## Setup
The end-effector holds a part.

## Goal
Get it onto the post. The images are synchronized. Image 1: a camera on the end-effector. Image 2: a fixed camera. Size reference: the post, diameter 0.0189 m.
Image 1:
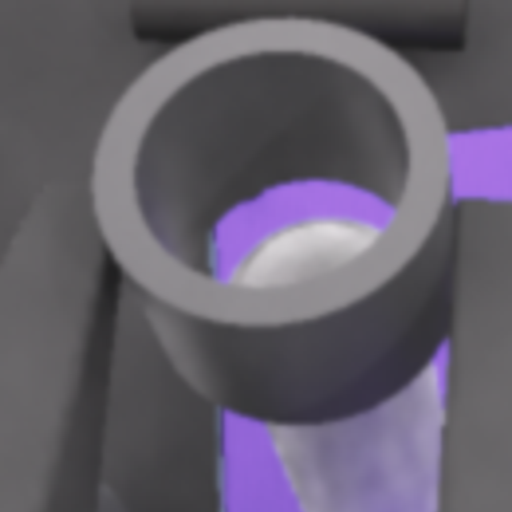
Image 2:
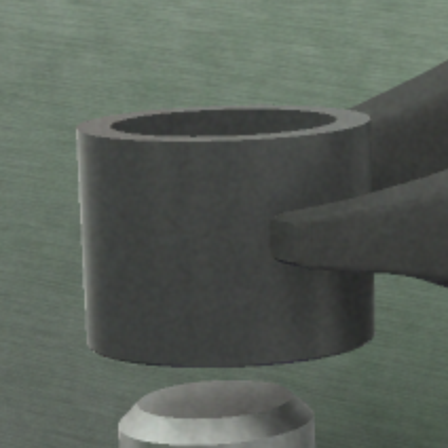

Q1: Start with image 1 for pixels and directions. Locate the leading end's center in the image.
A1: (307, 284)
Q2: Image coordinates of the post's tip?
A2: (319, 292)
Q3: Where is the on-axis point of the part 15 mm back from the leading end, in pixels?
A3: (282, 200)
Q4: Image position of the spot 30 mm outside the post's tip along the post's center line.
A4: (262, 103)
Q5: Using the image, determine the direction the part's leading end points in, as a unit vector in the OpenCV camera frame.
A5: [0.01, 0.44, 0.90]
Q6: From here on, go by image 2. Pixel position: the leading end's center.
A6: (231, 339)
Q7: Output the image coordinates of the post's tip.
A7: (214, 399)
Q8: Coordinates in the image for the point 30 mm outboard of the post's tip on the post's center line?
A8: (194, 86)
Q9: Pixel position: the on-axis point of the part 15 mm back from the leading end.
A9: (225, 183)
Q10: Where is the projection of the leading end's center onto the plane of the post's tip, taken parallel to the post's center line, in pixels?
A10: (235, 395)
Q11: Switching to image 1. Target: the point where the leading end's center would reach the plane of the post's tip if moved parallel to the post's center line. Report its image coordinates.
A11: (316, 312)
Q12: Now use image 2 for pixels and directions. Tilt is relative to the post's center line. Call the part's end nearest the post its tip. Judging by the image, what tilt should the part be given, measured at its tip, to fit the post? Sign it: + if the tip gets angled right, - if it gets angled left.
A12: 2°
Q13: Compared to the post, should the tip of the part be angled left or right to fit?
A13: Right.
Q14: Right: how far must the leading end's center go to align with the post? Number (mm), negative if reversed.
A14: -2.0
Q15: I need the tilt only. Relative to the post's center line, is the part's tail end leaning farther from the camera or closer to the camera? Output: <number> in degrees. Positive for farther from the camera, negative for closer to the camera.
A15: 2
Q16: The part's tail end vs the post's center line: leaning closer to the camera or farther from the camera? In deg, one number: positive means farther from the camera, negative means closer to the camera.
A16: 2
